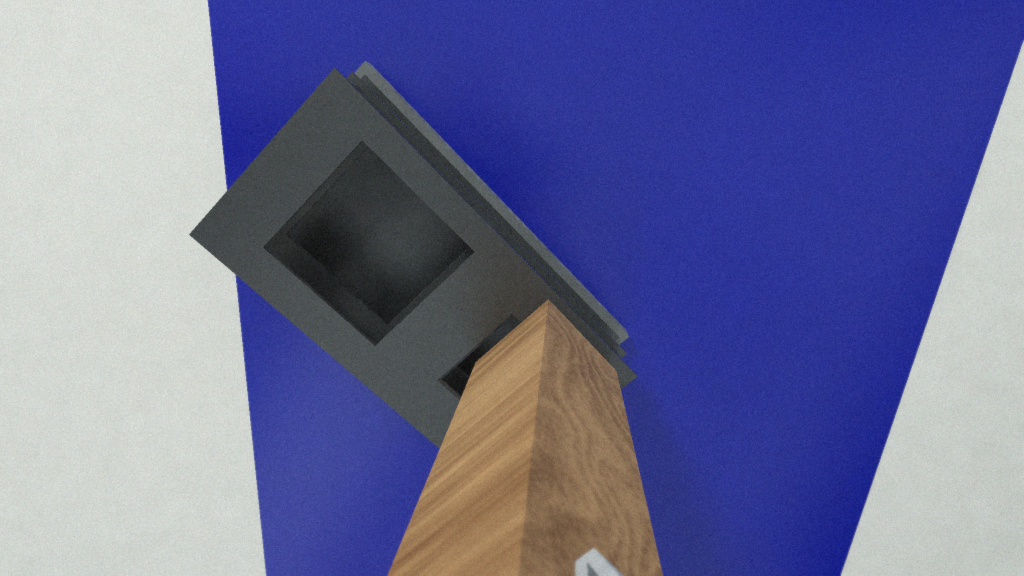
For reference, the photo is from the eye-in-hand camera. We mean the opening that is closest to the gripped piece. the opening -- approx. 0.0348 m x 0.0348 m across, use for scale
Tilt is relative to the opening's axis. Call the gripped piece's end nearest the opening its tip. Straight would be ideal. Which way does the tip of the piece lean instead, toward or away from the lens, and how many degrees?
Away from the lens, 4.0°
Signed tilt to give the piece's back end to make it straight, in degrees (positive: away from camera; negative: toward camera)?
+4.0°
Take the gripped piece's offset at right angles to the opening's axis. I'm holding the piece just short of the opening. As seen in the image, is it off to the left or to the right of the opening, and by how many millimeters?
To the right, 12.5 mm
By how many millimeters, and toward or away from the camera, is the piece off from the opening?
6.6 mm toward the camera.
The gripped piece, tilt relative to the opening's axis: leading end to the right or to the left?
right
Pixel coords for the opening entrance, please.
(510, 381)
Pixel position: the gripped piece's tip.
(545, 366)
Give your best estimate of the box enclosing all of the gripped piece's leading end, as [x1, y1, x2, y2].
[475, 299, 616, 429]
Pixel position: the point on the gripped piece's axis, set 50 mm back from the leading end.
(538, 444)
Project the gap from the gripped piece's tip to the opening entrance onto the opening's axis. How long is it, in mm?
2.6 mm
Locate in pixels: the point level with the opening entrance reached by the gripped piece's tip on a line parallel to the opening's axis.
(544, 363)
